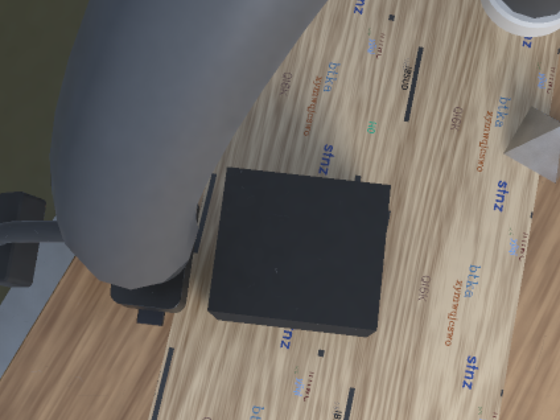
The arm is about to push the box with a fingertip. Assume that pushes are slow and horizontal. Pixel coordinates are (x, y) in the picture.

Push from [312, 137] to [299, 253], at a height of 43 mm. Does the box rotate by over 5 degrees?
No.
